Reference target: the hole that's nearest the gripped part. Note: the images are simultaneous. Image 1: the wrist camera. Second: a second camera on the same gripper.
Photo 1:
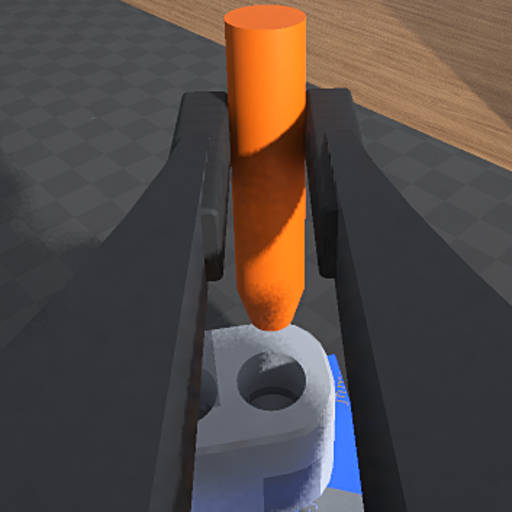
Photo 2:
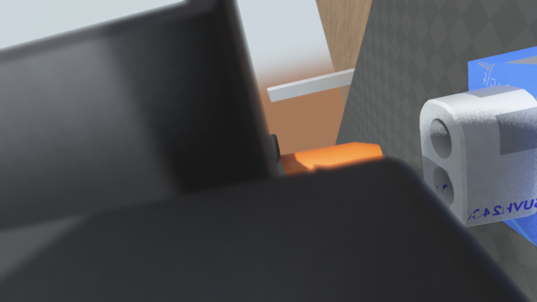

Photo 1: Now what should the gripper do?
Tilt the gripped part's tail end 3.3 degrees toward the camera, pivoting on its leading end. Shift the gripped part 4.1 mm away from the camera. Then slide it straight in.

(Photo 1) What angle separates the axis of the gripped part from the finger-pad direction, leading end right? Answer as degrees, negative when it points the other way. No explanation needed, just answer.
-0.3
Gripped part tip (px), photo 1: (271, 315)
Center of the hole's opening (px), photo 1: (271, 379)
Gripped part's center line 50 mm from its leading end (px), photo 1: (266, 83)
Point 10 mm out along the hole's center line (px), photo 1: (270, 347)
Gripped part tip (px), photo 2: (379, 156)
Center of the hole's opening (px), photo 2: (440, 138)
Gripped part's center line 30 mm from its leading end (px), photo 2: (297, 169)
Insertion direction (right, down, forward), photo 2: [0.97, -0.21, -0.09]
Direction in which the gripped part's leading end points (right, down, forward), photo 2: [0.98, -0.17, -0.14]
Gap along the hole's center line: 23.5 mm
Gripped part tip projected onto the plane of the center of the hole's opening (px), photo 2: (446, 142)
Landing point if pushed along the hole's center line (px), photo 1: (273, 396)
